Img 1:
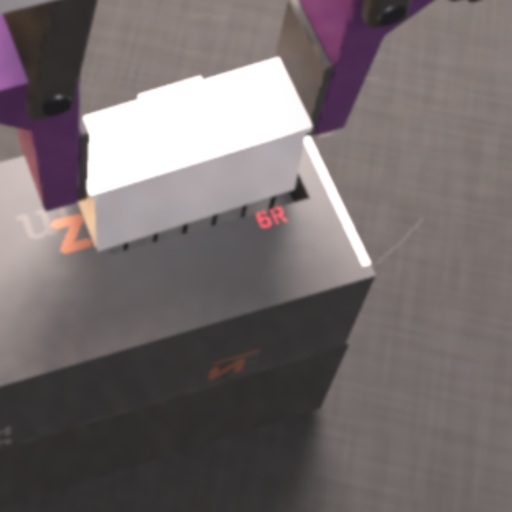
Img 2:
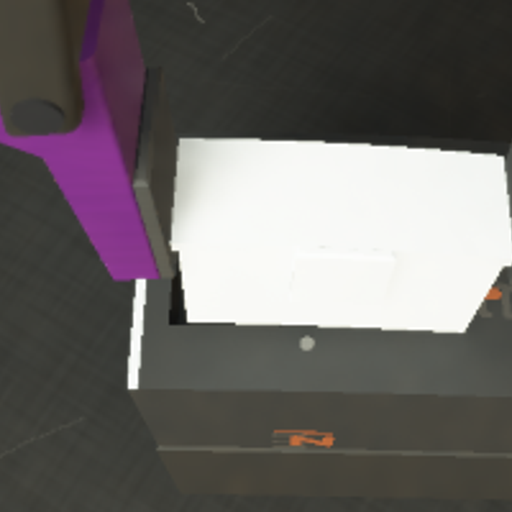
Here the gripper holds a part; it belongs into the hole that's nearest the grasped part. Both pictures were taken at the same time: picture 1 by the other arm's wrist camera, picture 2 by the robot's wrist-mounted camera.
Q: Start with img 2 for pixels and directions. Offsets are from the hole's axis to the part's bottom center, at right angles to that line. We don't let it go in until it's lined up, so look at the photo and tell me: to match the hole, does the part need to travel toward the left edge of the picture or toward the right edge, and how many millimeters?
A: Toward the left edge, 2.8 mm
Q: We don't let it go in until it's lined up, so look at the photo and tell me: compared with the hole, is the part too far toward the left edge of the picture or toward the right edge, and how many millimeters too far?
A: Toward the right edge, 2.8 mm
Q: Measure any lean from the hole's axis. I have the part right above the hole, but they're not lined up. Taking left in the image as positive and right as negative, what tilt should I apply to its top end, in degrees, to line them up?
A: 3°
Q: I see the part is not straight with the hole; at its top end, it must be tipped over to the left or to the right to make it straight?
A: It must be tipped to the left.
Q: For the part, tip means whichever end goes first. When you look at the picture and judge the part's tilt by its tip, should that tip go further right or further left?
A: The tip should go further right.
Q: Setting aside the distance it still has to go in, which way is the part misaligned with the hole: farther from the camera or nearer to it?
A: Nearer
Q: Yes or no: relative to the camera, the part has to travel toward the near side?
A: No
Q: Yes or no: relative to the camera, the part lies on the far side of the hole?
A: No
